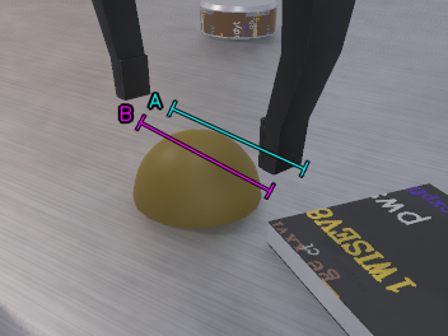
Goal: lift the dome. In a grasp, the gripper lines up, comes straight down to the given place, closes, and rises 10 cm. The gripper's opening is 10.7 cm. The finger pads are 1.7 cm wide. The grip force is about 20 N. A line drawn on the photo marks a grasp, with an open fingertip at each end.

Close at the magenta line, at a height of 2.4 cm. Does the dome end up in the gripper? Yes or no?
No
